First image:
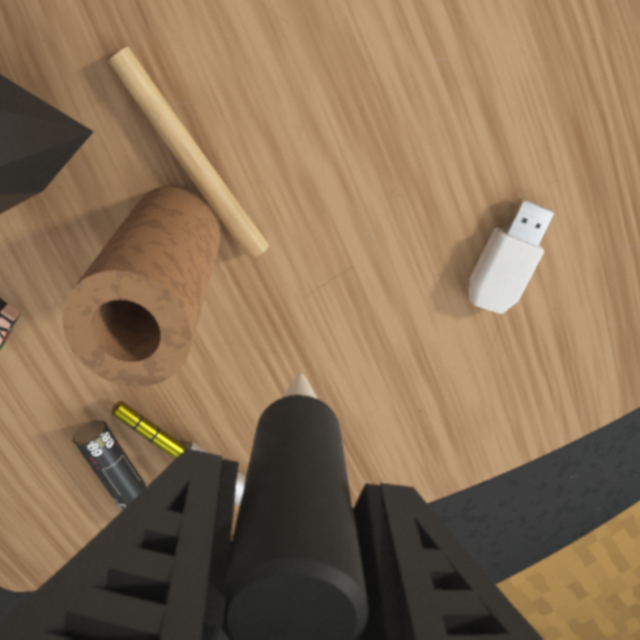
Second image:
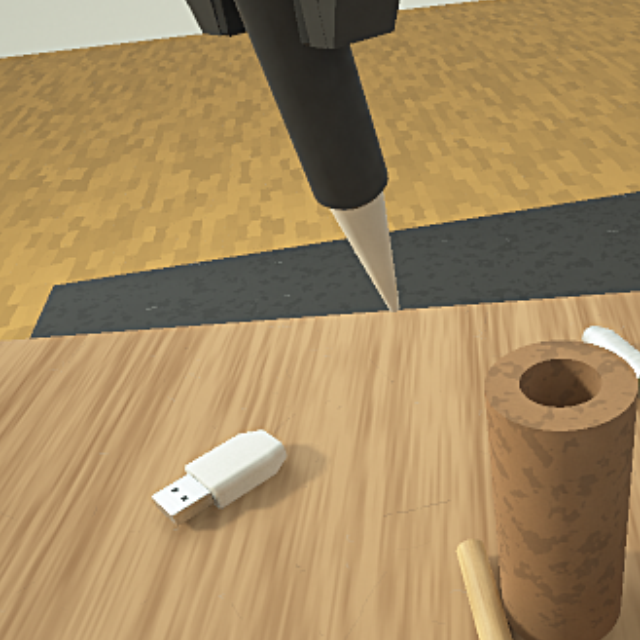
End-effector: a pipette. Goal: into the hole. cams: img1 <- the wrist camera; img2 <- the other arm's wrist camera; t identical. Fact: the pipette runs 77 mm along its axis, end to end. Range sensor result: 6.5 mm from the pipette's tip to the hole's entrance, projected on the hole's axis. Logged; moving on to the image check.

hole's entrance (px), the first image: (125, 331)
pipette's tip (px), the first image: (300, 378)
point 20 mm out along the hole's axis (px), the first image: (100, 383)
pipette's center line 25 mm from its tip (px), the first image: (298, 421)
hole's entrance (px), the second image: (560, 382)
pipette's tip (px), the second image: (394, 308)
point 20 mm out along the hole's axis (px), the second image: (560, 285)
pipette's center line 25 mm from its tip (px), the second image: (359, 208)
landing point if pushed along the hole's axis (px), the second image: (399, 336)
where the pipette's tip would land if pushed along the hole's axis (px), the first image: (299, 361)

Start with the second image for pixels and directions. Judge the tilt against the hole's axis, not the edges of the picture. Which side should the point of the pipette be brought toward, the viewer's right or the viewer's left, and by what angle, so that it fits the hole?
The viewer's left, 5°

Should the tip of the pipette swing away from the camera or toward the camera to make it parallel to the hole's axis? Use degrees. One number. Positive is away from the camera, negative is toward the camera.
-16

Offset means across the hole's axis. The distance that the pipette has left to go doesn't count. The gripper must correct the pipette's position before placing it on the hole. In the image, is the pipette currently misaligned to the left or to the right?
To the left

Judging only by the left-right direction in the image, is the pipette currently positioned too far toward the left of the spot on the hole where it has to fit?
Yes

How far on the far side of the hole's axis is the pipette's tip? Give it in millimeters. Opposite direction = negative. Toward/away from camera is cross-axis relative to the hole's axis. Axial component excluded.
21.1

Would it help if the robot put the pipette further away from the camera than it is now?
No

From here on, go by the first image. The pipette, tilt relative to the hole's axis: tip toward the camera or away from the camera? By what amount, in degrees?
16 degrees away

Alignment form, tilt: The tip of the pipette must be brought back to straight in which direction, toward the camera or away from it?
The tip must be brought back 16° toward the camera.
